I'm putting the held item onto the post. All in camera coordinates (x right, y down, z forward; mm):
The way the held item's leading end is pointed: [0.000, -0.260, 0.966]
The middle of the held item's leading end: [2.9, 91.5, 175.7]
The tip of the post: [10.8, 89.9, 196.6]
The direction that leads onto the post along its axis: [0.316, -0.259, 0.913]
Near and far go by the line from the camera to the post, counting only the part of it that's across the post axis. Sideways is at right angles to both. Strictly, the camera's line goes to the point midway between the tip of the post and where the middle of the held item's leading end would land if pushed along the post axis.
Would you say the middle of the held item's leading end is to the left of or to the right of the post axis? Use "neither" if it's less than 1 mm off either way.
left
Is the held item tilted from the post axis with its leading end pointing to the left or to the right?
left
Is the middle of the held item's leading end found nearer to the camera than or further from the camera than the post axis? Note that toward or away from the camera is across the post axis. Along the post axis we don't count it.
nearer
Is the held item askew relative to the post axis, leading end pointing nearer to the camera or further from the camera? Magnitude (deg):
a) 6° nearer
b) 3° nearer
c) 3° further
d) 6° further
d
